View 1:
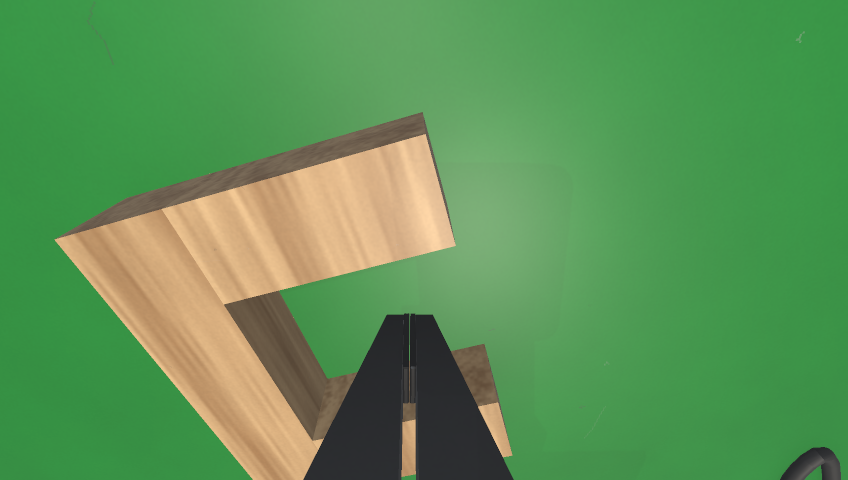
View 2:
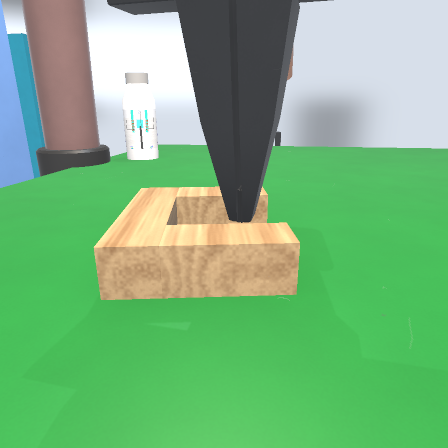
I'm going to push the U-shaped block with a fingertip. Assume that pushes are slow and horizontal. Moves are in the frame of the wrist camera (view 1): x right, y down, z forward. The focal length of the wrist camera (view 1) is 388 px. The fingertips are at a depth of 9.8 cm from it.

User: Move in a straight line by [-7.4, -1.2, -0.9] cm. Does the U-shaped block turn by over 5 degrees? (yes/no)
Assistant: yes

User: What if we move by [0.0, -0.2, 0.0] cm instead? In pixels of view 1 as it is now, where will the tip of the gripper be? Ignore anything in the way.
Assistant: [409, 321]
